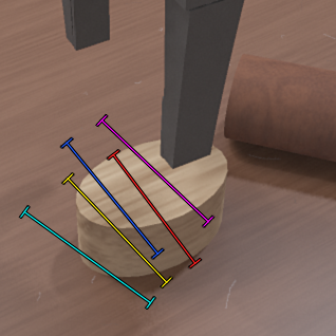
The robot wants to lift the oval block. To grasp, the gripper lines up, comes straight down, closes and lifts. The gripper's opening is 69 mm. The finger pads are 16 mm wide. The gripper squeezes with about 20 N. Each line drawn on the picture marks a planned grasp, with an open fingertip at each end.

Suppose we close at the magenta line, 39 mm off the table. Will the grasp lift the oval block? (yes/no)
no
